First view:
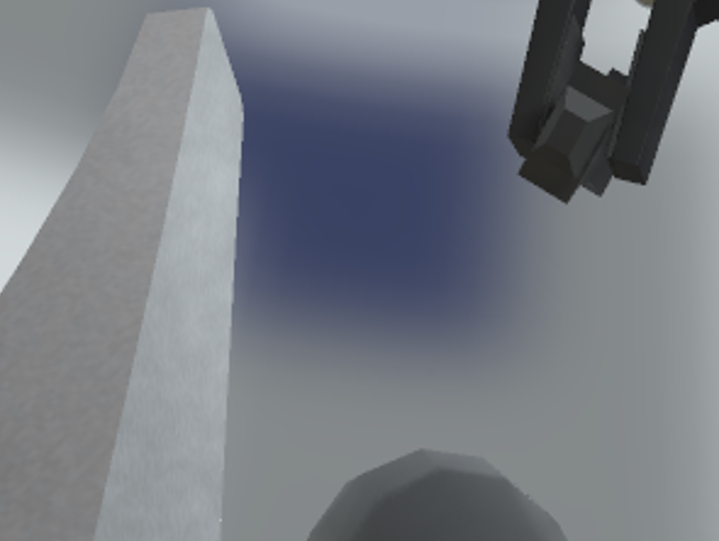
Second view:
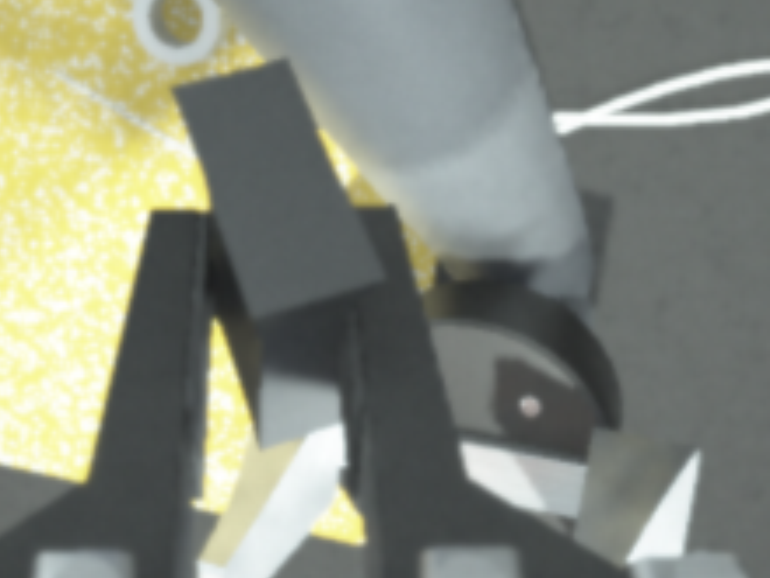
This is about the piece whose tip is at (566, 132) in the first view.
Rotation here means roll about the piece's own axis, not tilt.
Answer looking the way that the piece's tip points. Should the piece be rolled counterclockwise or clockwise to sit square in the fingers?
clockwise
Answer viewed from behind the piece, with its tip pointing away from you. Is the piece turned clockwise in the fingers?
no
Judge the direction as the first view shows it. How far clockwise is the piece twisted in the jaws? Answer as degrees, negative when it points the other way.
18
